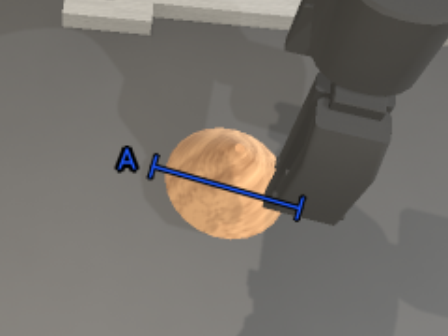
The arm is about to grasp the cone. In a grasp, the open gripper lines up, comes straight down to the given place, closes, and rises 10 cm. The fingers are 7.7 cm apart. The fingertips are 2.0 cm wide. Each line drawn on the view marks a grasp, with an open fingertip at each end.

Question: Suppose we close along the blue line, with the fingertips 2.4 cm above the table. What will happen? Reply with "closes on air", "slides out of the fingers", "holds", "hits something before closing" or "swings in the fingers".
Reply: slides out of the fingers
